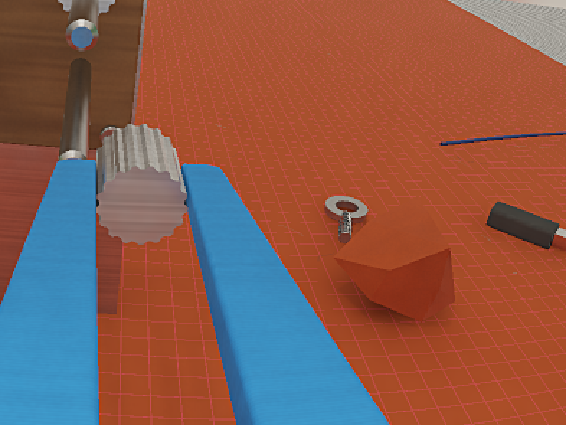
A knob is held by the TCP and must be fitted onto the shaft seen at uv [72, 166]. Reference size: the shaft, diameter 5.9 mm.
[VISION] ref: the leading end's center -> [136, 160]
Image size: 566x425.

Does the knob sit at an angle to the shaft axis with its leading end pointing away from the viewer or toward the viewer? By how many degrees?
away, 0.2°
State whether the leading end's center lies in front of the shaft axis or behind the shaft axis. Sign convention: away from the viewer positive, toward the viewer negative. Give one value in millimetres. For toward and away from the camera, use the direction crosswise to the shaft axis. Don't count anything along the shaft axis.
-2.2
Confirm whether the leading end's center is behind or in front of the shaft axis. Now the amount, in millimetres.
in front, 2.2 mm
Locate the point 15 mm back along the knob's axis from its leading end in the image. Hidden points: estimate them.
[141, 200]
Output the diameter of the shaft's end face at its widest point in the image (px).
20 px
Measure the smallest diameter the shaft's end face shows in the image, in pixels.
18 px
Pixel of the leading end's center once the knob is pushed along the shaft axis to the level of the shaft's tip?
[135, 155]
